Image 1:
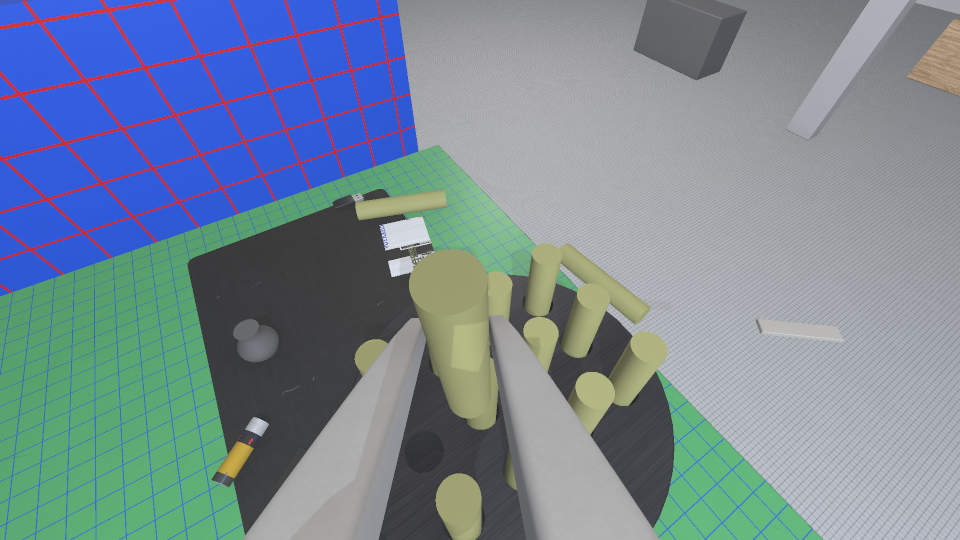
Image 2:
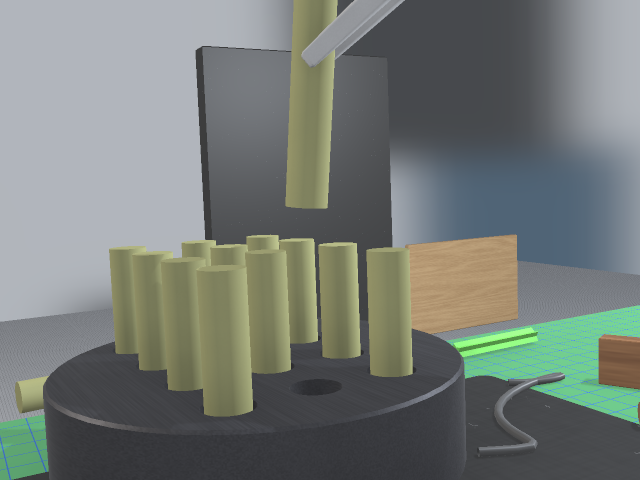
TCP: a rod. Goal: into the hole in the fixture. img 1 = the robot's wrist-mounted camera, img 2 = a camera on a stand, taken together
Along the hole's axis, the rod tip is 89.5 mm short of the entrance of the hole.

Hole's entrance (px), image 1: (424, 451)
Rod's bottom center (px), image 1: (469, 395)
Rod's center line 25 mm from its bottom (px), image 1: (466, 379)
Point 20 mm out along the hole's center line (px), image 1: (420, 442)
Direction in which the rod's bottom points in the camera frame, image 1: [0.03, 0.56, 0.83]
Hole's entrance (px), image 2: (315, 386)
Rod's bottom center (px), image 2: (306, 206)
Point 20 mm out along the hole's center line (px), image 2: (314, 347)
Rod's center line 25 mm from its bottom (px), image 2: (308, 160)
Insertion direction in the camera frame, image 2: [0.04, 1.00, 0.09]
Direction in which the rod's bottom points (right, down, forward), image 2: [-0.05, 0.99, 0.12]
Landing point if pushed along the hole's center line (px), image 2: (312, 369)
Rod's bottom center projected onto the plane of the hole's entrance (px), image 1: (472, 445)
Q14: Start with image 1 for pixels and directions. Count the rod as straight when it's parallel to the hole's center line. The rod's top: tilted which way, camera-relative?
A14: Toward the camera.
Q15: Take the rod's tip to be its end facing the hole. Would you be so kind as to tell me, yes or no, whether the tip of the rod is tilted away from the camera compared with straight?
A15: Yes
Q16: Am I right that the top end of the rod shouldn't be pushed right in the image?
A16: No
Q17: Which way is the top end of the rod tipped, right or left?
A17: It's tipped left.
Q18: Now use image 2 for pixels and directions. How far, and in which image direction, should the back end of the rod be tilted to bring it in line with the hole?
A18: 4.8° to the left
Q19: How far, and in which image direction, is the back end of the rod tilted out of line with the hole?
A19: 4.8° to the right
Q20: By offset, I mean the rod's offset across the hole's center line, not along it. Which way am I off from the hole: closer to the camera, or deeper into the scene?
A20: Deeper into the scene.
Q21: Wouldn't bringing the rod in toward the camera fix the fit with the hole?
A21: Yes
